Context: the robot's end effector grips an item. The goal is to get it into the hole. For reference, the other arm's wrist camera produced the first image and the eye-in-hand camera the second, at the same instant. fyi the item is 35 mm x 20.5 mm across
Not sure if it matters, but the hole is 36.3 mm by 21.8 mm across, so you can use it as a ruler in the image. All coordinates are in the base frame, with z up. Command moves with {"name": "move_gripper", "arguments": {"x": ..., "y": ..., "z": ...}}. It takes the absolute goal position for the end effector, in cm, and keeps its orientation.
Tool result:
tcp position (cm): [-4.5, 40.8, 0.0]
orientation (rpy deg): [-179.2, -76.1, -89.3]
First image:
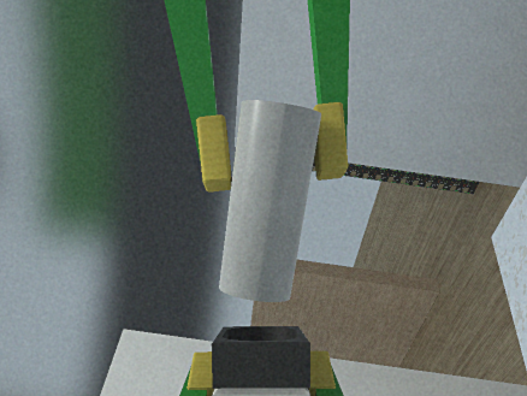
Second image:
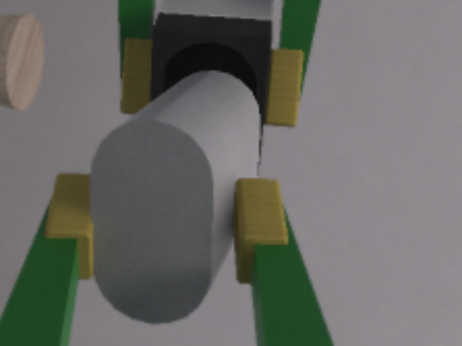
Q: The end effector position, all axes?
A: [-4.5, 40.8, 0.0]
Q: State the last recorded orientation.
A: [-179.2, -76.1, -89.3]
